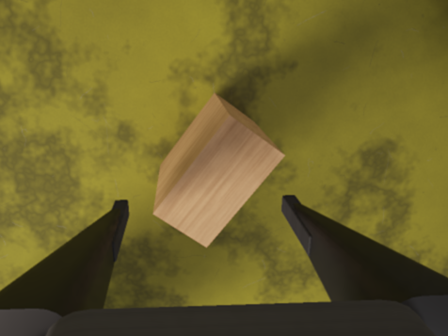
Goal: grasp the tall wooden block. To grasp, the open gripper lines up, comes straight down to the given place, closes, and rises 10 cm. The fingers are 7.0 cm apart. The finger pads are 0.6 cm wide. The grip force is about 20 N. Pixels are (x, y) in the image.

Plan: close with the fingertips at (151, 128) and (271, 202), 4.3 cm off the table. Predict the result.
It's held firmly, and lifts cleanly.
